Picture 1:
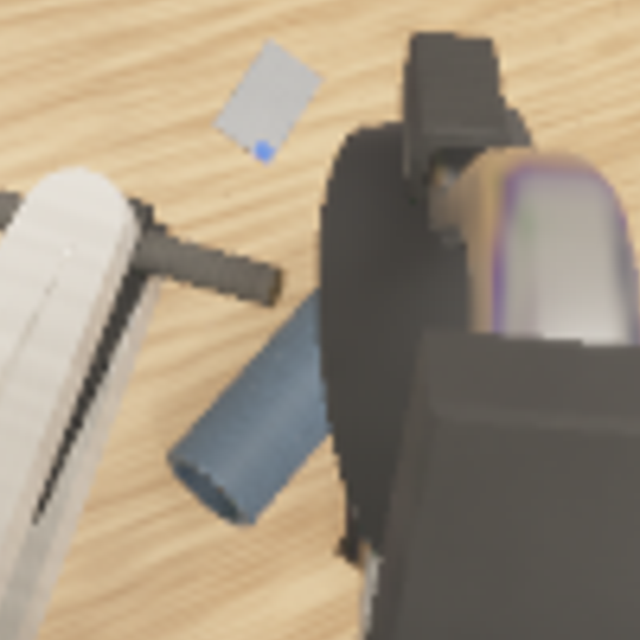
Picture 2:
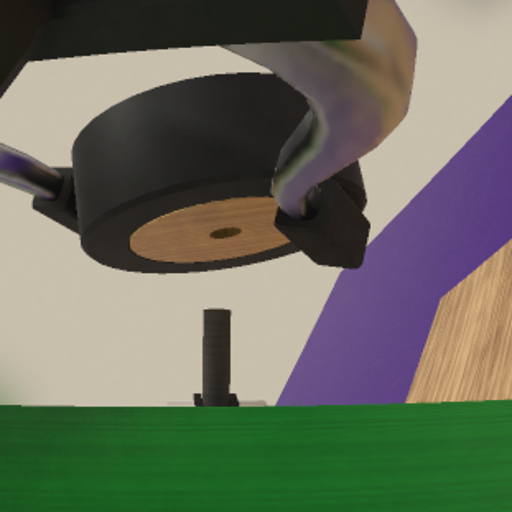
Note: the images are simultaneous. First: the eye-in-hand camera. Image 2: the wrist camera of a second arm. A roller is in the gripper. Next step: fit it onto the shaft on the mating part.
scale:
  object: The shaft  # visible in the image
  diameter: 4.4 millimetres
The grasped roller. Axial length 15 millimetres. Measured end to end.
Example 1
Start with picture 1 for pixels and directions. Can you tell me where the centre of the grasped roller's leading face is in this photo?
(384, 349)
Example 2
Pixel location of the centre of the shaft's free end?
(277, 288)
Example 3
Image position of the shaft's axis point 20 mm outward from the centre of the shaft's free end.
(465, 341)
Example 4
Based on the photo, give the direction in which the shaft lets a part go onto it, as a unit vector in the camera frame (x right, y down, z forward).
[-0.93, -0.25, 0.27]
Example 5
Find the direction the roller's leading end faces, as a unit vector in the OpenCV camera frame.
[-0.95, 0.11, 0.29]
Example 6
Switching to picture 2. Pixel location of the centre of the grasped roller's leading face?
(225, 233)
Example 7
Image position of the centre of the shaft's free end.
(217, 310)
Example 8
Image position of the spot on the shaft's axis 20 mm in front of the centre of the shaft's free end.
(217, 184)
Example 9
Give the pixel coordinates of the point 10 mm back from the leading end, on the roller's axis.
(215, 173)
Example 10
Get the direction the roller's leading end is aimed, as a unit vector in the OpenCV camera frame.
[0.14, 0.96, -0.23]
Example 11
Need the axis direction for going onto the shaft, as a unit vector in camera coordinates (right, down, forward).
[0.00, 0.99, 0.10]
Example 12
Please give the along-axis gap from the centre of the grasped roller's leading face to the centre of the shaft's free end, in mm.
12.3
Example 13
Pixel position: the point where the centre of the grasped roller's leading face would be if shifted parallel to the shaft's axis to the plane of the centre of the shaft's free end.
(225, 312)
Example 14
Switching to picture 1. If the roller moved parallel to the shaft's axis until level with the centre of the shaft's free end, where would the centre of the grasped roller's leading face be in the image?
(270, 316)
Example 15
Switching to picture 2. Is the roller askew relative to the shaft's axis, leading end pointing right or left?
right
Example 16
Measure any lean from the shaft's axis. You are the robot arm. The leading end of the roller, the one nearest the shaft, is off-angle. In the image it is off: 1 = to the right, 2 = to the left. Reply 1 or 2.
1
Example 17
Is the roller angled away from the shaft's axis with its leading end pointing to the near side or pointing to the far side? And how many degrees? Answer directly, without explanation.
19° to the near side
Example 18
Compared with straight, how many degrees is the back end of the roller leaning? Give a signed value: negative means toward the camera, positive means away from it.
+19°
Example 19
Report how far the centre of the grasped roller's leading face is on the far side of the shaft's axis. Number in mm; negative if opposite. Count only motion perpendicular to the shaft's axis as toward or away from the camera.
-2.7
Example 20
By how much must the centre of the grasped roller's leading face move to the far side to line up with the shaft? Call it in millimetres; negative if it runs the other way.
2.7
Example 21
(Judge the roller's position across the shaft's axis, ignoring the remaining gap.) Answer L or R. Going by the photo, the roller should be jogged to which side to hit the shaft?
L
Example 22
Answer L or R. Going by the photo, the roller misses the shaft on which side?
R
